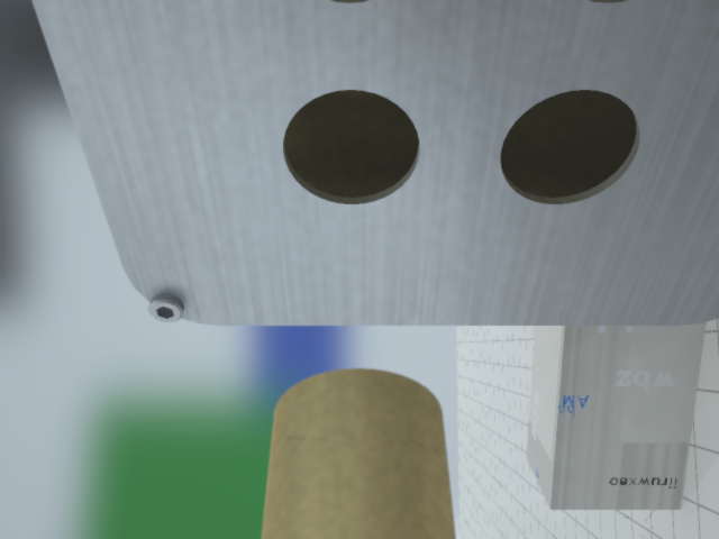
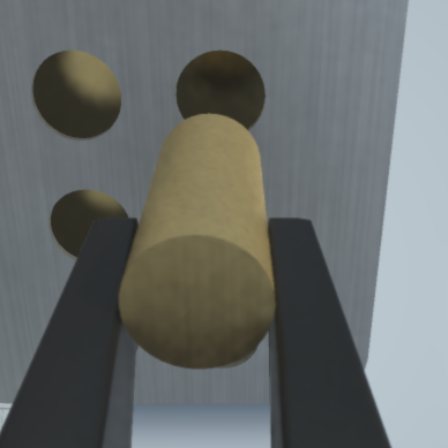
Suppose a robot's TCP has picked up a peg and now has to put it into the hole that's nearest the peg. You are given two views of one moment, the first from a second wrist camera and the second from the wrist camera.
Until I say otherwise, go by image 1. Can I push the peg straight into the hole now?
Yes. It's lined up and straight, so slide it straight in.
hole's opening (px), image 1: [351, 151]
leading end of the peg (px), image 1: [358, 419]
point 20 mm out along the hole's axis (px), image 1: [350, 246]
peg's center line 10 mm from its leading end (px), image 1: [358, 521]
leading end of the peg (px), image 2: [209, 163]
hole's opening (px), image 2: [220, 96]
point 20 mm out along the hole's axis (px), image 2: [218, 122]
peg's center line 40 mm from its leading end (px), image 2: [198, 287]
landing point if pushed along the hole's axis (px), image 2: [215, 95]
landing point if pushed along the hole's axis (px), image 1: [358, 152]
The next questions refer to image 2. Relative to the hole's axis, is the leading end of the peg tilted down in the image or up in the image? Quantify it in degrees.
0°
